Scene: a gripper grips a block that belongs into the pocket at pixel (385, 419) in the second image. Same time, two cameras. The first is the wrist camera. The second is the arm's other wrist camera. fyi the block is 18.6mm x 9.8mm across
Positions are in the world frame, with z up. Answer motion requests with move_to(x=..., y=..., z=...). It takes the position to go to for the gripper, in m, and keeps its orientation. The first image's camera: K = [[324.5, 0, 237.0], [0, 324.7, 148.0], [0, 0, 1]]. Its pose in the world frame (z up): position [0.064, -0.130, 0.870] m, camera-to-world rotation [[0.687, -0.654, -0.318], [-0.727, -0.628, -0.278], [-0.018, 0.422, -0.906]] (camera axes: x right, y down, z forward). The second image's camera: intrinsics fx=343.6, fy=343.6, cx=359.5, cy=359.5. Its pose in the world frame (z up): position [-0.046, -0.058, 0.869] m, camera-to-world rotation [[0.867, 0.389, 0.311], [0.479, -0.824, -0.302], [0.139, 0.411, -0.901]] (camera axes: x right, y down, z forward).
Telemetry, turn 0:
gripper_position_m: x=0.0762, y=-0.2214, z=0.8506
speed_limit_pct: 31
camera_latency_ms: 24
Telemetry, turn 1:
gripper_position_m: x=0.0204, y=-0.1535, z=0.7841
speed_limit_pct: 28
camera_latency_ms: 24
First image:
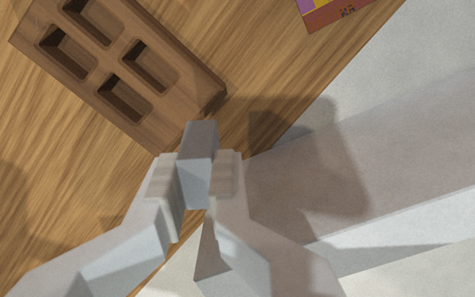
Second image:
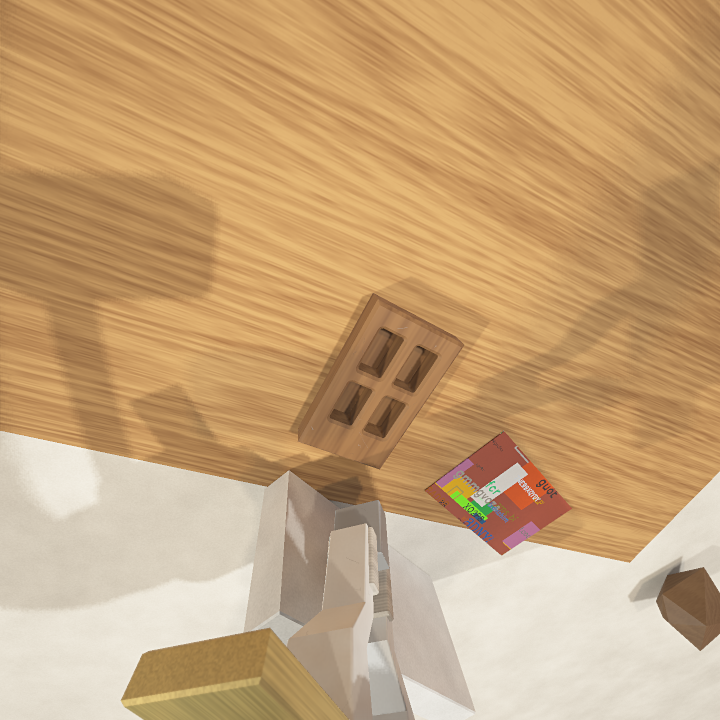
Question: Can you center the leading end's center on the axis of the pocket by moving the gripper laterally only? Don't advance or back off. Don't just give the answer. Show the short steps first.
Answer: Now at x=0.0204, y=-0.1535, z=0.7841
Move by x=-0.0007, y=0.0314, z=0.0000
x: 0.0204 - 0.0007 = 0.0197
y: -0.1535 + 0.0314 = -0.1221
z: 0.7841 + 0.0000 = 0.7841
Answer: move_to(x=0.0197, y=-0.1221, z=0.7841)
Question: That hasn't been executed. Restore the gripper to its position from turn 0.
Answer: move_to(x=0.0762, y=-0.2214, z=0.8506)
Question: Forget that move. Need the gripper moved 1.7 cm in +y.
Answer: move_to(x=0.0204, y=-0.1365, z=0.7841)
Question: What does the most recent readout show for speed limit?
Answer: 28%
